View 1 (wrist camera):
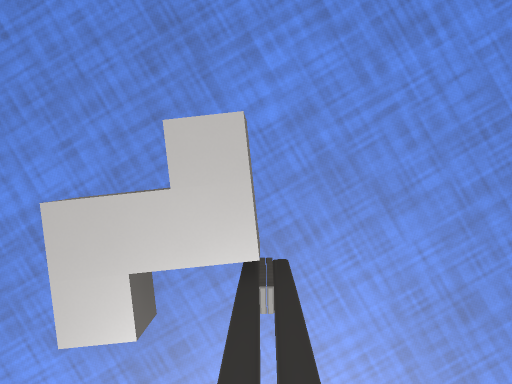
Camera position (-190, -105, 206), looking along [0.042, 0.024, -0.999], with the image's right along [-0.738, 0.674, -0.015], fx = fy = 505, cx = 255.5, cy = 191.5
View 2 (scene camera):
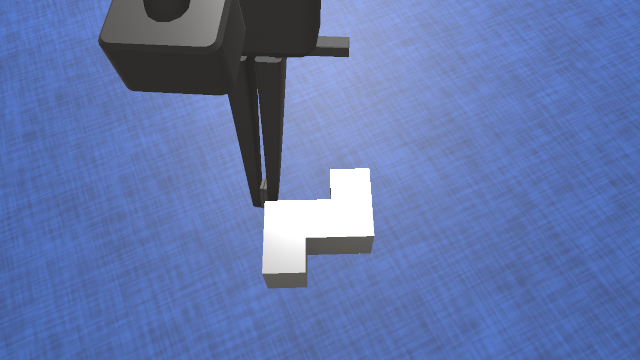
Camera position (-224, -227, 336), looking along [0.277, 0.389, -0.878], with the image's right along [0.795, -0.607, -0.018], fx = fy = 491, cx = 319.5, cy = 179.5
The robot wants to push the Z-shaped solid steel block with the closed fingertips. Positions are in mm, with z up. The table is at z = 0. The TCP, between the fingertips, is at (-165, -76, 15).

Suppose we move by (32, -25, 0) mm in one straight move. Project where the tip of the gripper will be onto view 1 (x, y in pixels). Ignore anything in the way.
(159, 278)

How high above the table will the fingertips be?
15 mm

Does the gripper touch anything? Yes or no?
Yes
